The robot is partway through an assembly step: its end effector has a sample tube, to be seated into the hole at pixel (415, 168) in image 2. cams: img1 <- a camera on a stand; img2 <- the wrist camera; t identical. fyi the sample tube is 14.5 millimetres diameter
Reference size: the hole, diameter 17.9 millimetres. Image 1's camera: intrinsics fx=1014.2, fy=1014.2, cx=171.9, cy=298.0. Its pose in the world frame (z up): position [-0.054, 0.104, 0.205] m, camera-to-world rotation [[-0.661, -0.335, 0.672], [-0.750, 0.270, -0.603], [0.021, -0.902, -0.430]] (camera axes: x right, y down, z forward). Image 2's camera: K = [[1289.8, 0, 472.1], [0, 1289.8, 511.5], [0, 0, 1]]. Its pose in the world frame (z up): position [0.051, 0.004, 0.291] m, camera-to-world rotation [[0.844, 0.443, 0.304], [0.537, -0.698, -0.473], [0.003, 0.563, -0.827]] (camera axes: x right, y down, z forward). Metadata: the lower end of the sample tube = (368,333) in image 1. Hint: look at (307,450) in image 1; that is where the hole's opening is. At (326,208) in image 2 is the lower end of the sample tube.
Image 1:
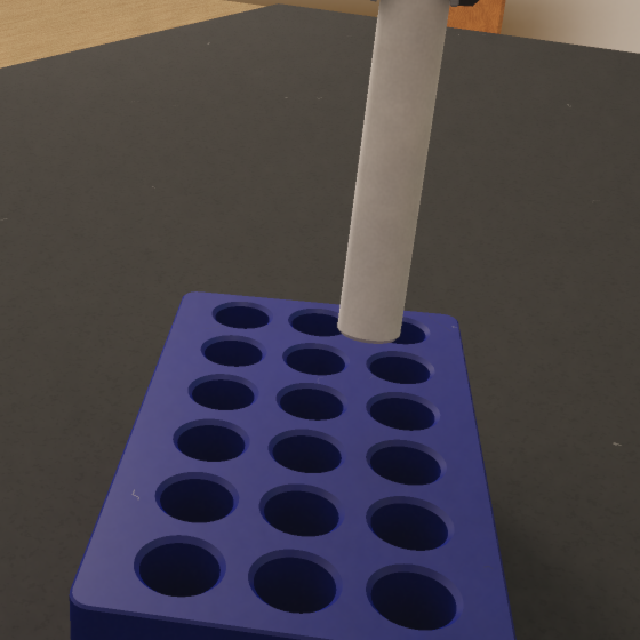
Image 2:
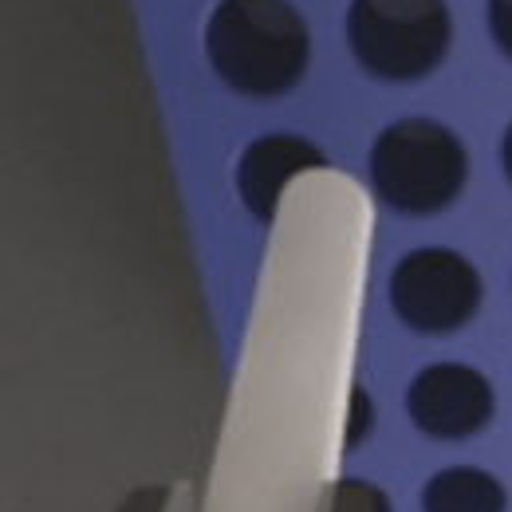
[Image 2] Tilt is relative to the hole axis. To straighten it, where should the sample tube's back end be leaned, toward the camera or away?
It should be leaned toward the camera.

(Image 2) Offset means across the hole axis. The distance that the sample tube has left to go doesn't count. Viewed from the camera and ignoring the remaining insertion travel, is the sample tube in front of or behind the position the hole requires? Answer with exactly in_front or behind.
in_front

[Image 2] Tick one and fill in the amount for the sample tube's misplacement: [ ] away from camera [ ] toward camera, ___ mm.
Toward camera, 5 mm
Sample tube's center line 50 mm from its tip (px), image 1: (398,119)
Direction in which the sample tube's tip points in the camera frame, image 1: [-0.07, 0.95, 0.31]
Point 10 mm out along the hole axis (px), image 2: (413,187)
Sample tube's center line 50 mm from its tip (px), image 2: (289,399)
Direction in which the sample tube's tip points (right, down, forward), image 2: [0.01, -0.67, 0.74]
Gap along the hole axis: 40 mm
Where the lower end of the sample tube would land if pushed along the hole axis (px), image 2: (346,127)
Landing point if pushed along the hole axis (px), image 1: (351,475)

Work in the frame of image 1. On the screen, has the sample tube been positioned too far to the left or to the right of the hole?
It has been positioned too far to the right.

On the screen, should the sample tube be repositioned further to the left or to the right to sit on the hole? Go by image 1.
It should be repositioned further to the left.
